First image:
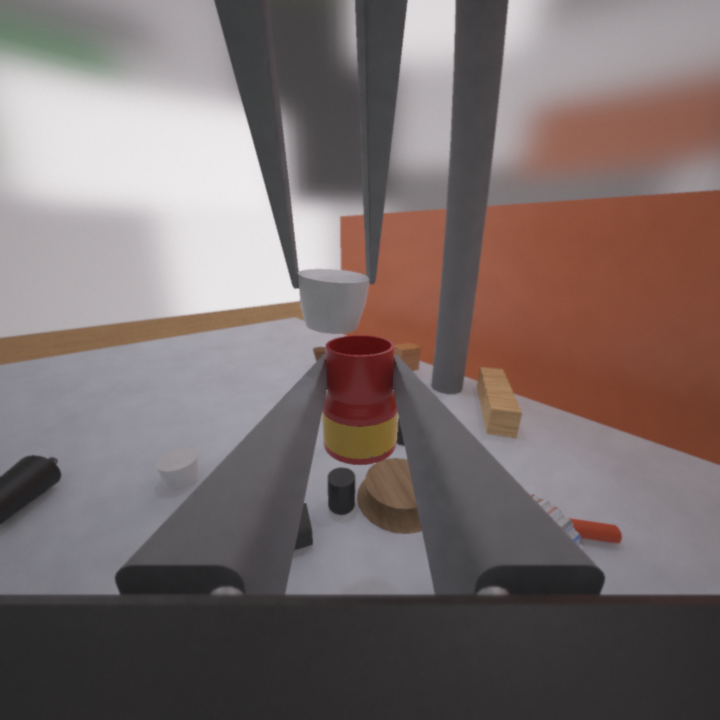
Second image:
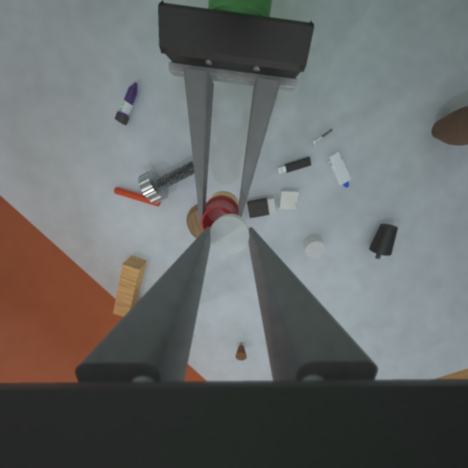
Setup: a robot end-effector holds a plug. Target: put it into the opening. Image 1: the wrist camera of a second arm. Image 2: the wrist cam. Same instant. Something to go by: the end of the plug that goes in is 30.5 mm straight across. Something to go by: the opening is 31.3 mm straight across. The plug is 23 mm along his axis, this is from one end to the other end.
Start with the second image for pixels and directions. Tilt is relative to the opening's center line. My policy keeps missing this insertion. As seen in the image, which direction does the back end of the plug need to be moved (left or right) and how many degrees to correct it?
Right, 5.7 degrees
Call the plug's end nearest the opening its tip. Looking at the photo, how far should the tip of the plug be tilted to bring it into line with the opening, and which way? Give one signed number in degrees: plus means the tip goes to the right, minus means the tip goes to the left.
-5.7°
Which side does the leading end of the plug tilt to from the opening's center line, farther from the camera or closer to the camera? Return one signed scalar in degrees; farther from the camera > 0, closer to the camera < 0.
3.6
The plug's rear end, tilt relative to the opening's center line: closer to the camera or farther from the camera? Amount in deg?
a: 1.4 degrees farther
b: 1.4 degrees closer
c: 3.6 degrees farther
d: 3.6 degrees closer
d
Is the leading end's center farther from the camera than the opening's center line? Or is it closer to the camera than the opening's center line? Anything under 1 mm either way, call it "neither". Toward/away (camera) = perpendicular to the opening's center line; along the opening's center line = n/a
Closer
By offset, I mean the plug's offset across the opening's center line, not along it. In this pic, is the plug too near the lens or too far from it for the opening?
Too near
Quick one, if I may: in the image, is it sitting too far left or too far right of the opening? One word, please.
right
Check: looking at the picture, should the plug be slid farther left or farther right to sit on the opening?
Farther left
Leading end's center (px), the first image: (331, 324)
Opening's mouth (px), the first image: (360, 344)
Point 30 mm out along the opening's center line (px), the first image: (360, 283)
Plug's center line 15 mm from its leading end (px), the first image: (333, 293)
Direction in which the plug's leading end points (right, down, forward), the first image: [-0.09, 0.90, 0.42]
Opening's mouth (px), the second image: (218, 223)
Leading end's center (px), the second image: (232, 227)
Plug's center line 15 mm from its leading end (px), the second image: (230, 232)
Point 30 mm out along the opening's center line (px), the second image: (215, 236)
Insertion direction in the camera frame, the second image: [0.03, -0.39, 0.92]
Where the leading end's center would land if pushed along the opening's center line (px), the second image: (233, 223)
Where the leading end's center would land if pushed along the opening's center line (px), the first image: (332, 345)
